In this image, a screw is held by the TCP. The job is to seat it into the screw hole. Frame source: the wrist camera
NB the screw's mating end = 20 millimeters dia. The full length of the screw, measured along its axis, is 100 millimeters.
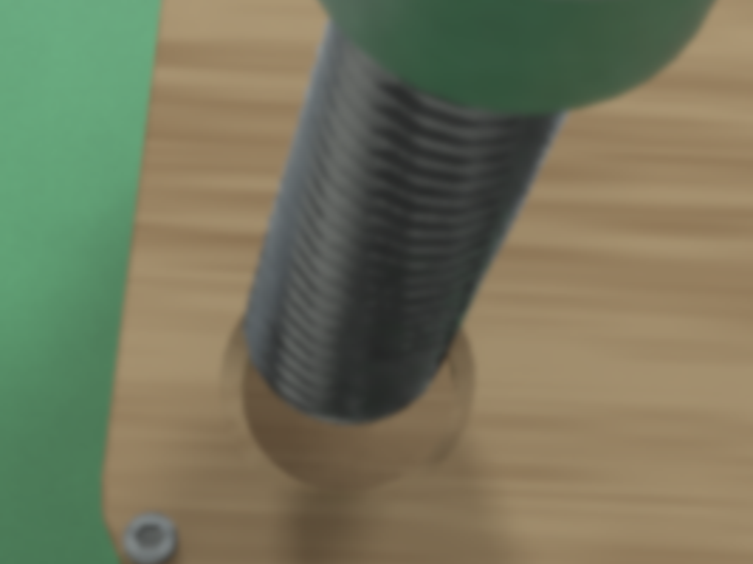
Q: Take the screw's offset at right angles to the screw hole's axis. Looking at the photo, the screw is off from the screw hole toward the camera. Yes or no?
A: No
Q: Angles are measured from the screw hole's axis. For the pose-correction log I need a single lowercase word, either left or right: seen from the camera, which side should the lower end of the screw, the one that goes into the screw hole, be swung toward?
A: right
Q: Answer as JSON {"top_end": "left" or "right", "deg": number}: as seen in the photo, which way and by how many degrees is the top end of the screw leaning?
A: {"top_end": "right", "deg": 10}
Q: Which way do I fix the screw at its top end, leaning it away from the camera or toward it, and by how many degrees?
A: Away from the camera, 2°
